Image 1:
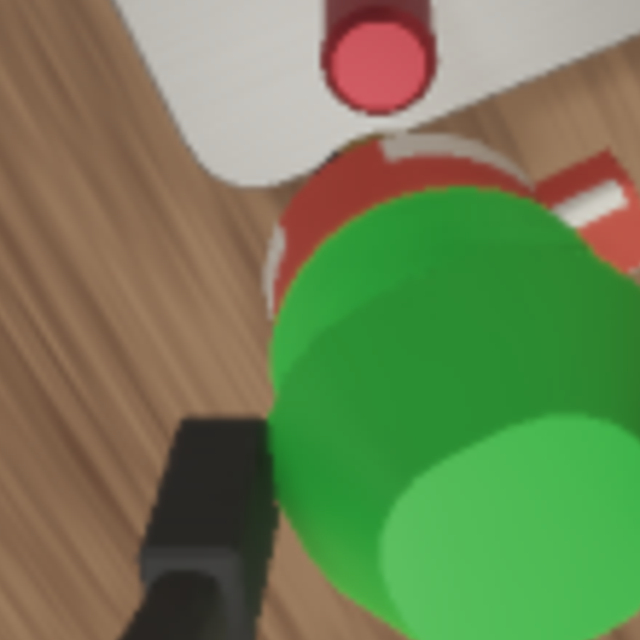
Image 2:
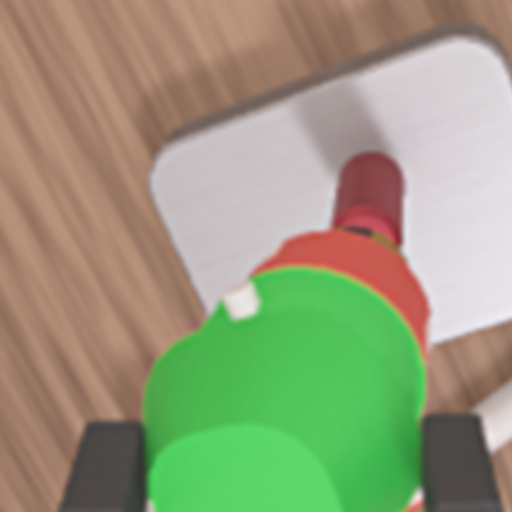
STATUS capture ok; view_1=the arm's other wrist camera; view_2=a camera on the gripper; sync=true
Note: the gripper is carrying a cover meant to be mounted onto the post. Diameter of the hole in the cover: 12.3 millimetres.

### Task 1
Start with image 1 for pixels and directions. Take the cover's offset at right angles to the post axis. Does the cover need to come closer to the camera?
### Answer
Yes.
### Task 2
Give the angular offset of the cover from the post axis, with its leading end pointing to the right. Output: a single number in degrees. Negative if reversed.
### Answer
-9
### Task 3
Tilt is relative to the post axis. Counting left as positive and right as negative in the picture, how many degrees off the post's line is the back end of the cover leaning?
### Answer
-9°
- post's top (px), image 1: (379, 65)
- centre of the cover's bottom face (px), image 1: (387, 211)
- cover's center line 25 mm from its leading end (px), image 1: (440, 334)
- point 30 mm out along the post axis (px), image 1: (384, 181)
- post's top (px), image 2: (364, 244)
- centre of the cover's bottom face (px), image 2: (356, 279)
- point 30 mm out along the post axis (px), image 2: (355, 328)
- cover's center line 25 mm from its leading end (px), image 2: (315, 362)
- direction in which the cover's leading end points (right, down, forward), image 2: [0.25, -0.36, 0.90]
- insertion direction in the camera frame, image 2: [0.11, -0.37, 0.92]
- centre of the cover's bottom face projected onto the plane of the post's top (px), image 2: (363, 214)
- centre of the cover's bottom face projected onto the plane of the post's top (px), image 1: (383, 112)
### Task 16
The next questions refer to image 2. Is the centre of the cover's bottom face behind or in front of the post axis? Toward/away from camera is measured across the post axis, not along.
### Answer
in front
